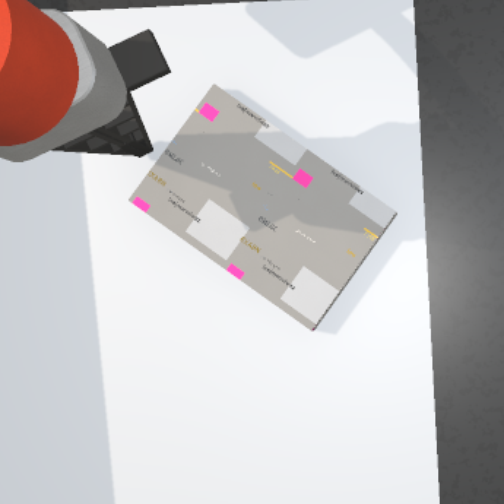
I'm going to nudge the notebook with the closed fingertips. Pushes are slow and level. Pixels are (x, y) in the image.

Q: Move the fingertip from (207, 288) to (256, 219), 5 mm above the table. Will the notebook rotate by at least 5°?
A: No.
